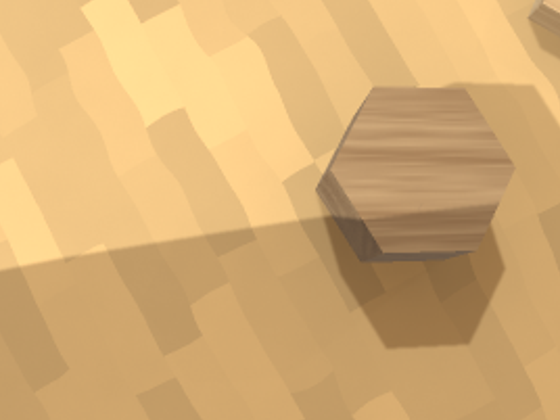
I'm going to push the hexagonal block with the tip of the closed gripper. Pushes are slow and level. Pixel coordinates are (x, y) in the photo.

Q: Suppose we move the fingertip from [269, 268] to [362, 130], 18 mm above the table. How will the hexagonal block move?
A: It slides, and turns clockwise by about 40° (seen from above).
